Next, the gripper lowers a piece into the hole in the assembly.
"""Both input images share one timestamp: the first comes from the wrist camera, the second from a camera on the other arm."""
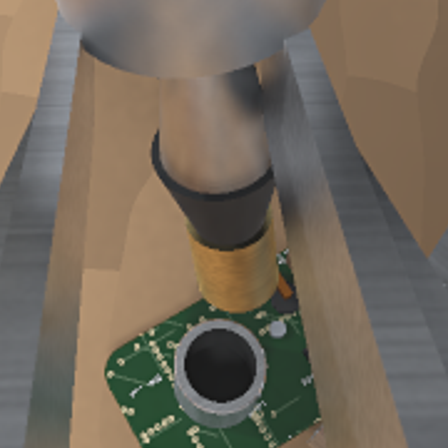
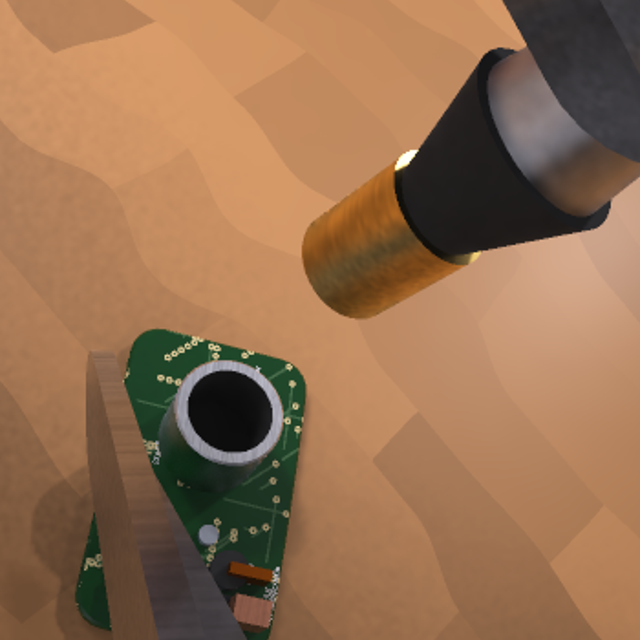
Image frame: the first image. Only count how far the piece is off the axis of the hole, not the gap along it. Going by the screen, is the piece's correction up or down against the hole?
The correction is down on the screen.

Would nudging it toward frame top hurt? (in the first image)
Yes

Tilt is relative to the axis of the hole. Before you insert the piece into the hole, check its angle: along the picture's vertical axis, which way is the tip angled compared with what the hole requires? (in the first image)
Down

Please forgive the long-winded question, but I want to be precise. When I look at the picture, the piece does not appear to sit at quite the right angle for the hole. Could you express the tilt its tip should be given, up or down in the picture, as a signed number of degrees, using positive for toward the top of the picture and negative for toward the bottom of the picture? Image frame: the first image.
+16°
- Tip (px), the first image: [238, 278]
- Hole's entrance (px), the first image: [220, 364]
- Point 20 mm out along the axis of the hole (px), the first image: [224, 341]
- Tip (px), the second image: [344, 268]
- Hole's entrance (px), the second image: [230, 410]
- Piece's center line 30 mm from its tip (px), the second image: [510, 160]
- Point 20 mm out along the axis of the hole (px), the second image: [261, 364]
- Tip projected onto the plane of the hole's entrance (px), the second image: [237, 422]
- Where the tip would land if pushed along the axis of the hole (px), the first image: [223, 354]

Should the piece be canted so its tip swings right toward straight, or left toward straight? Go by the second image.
Right
